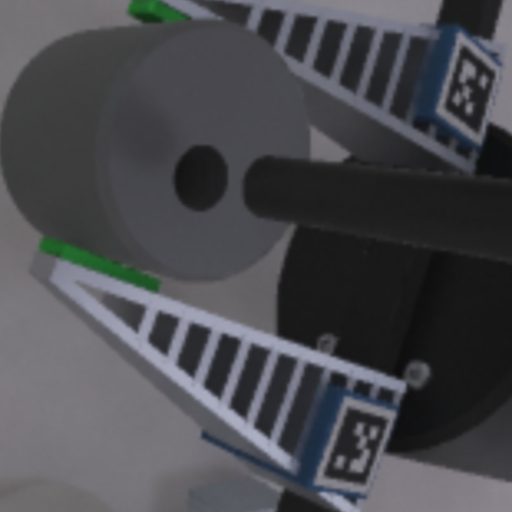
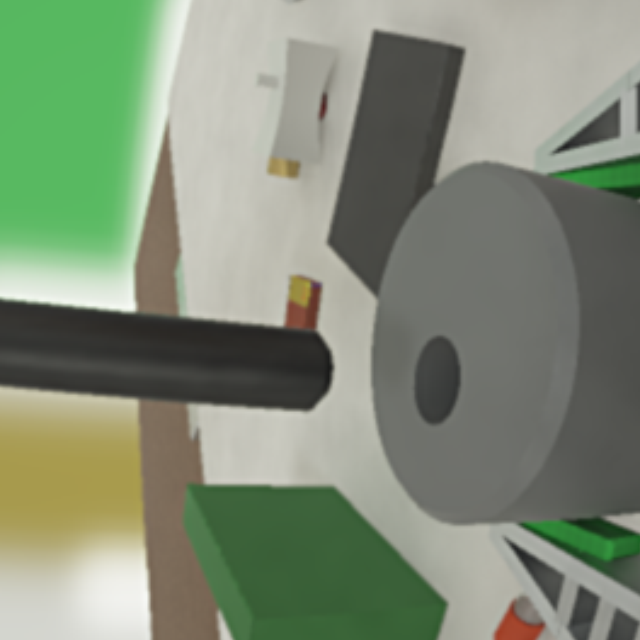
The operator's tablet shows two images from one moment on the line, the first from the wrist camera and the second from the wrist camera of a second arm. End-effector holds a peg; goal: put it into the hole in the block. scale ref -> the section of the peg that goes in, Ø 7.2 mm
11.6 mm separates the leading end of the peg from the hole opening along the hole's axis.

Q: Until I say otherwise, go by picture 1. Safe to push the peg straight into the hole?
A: Yes. It's lined up and straight, so push it straight in.
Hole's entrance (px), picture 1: [201, 178]
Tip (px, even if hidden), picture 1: [260, 186]
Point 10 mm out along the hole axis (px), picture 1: [251, 184]
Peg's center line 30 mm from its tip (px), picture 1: [464, 214]
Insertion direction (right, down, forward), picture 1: [-0.53, -0.07, 0.85]
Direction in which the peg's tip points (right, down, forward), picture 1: [-0.53, -0.07, 0.85]
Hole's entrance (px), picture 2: [436, 380]
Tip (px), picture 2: [323, 371]
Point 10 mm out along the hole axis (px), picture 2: [340, 373]
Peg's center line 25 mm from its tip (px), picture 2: [30, 345]
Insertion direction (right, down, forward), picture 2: [0.97, 0.10, 0.20]
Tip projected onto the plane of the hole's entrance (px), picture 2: [436, 380]
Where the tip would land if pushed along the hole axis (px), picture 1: [201, 178]
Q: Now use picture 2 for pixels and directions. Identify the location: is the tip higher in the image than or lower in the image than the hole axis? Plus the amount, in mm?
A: 0.0 mm
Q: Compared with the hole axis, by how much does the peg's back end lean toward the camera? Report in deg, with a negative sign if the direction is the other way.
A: 0
